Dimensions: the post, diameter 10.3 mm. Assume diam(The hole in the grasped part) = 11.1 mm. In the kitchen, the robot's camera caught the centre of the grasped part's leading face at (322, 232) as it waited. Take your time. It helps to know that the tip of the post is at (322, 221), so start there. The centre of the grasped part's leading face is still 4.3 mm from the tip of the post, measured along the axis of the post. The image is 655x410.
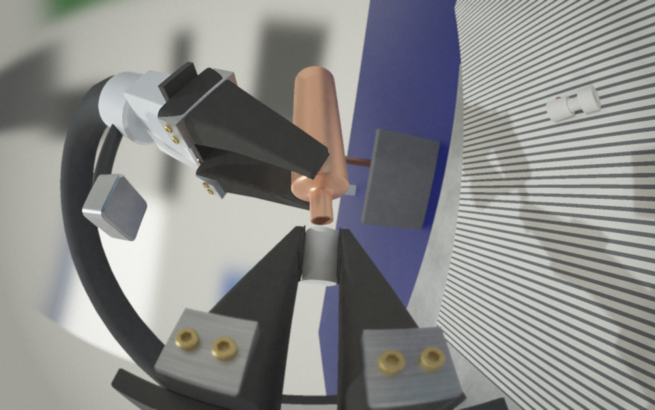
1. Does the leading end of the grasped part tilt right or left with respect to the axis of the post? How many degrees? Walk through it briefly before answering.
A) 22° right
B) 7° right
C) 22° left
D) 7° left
Leading end at (322, 232)
20 mm back along its center line: (319, 277)
If it were straight, that would be at (325, 277)
The difference has a component of 5.9 px left
At about 2.4 px/mm, that's 5.9 / 2.4 = 2.5 mm
Its tail end leans asin(2.5 / 20) = 7° that way, so its leading end points right
Final answer: B
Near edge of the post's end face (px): (321, 216)
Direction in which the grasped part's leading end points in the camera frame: [0.05, -0.88, 0.47]
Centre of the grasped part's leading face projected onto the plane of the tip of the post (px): (321, 223)
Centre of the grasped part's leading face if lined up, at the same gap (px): (322, 230)
